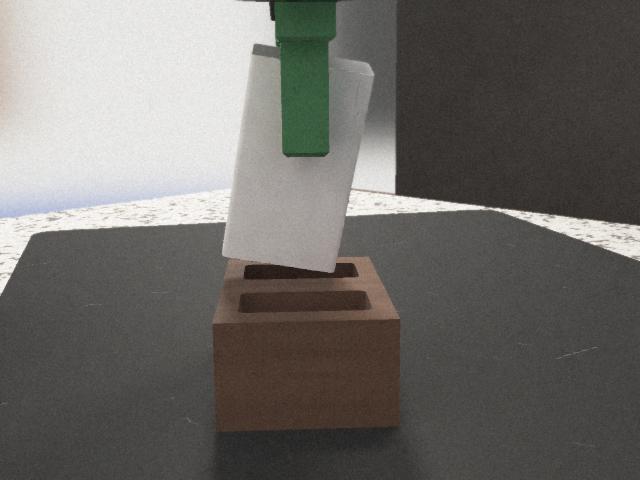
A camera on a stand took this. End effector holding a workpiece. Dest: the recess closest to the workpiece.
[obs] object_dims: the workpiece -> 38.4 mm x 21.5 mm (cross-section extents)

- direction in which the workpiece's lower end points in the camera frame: [-0.18, 0.91, 0.37]

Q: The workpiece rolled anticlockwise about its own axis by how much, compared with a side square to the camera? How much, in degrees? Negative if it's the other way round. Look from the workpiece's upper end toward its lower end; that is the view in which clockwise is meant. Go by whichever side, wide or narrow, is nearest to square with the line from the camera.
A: +3.3
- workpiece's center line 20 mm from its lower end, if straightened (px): [277, 195]
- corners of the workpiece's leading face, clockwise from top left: [225, 233], [331, 249], [334, 274], [221, 257]
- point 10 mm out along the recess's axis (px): [300, 242]
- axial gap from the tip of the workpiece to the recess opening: 6.6 mm
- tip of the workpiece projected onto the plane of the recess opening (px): [279, 271]

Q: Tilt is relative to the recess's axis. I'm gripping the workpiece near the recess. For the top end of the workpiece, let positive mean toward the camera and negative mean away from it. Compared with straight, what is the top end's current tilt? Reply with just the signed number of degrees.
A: 11.0

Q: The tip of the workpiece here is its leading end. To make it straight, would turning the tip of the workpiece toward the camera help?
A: Yes

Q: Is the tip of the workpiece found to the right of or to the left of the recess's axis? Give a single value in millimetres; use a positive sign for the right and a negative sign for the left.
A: -7.5

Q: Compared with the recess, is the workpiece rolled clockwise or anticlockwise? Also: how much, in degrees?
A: 0.0°
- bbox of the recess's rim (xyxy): [242, 262, 359, 279]
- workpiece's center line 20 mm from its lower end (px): [288, 199]
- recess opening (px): [300, 270]
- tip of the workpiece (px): [278, 252]

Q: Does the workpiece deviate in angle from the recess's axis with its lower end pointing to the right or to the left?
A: left
